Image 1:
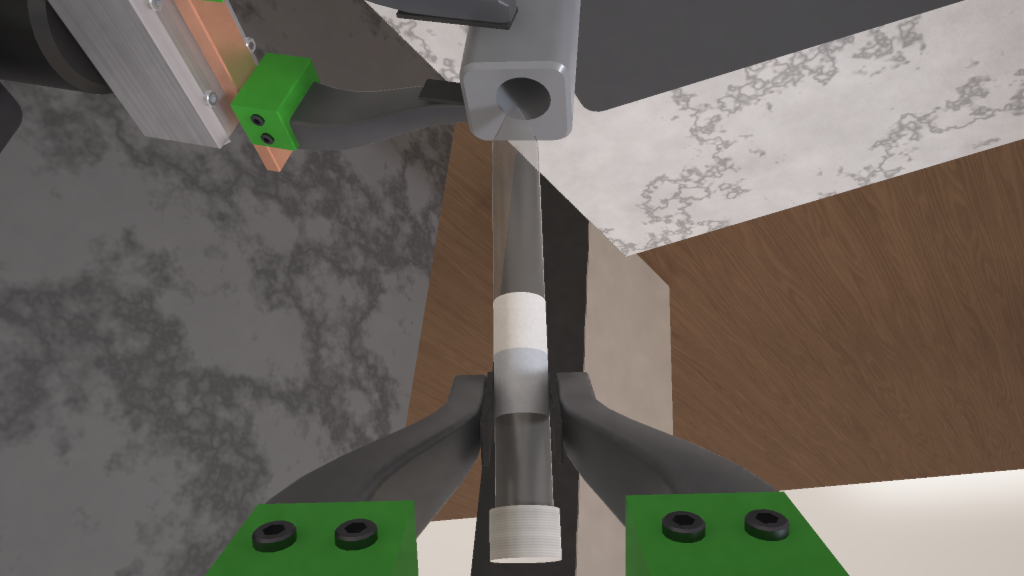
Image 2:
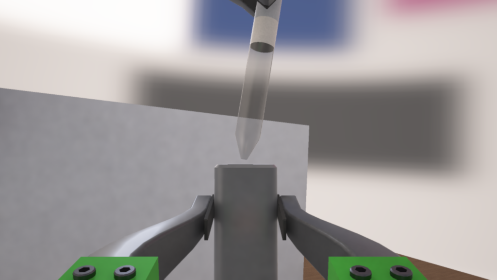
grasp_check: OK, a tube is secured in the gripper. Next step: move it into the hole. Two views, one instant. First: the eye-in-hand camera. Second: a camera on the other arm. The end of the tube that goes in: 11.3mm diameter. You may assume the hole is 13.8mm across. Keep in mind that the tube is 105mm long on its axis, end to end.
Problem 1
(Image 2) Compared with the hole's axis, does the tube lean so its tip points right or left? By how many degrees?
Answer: 9 deg left

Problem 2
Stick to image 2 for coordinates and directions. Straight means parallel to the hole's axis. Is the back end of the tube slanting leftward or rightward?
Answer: It slants rightward.

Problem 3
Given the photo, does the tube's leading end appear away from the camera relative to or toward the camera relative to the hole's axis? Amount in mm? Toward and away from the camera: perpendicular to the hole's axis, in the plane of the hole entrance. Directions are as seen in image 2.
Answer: 2 mm toward

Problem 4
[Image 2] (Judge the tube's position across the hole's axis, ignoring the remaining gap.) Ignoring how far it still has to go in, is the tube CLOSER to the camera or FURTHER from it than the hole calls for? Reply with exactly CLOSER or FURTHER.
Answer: CLOSER

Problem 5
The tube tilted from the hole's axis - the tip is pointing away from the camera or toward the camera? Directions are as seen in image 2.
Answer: Toward

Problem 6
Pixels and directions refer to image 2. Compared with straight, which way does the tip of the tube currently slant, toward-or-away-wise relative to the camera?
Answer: Toward the camera

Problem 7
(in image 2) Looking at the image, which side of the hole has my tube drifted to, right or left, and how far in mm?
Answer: Right, 1 mm
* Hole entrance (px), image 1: (522, 99)
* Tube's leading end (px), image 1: (514, 110)
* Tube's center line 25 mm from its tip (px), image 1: (516, 196)
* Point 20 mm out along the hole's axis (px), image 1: (515, 159)
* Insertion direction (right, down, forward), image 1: [0.09, -0.83, 0.54]
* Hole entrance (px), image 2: (240, 164)
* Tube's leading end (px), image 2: (243, 159)
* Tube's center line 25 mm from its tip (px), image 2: (252, 104)
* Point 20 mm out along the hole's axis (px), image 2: (240, 119)
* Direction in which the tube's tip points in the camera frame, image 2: [-0.16, 0.98, -0.15]
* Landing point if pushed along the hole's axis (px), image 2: (243, 164)
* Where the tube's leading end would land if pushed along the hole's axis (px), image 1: (515, 103)
